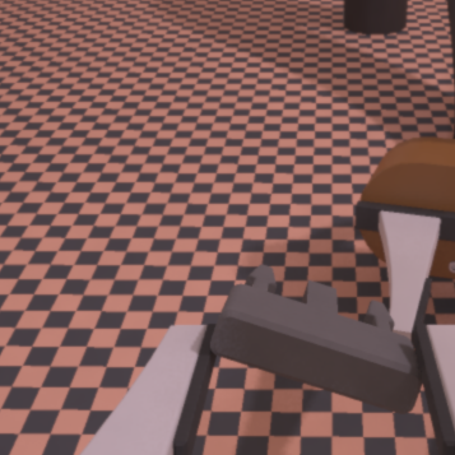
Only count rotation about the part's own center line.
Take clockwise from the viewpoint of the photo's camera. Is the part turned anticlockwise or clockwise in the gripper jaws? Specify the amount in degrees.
Clockwise, 18 degrees
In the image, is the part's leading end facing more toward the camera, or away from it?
Away
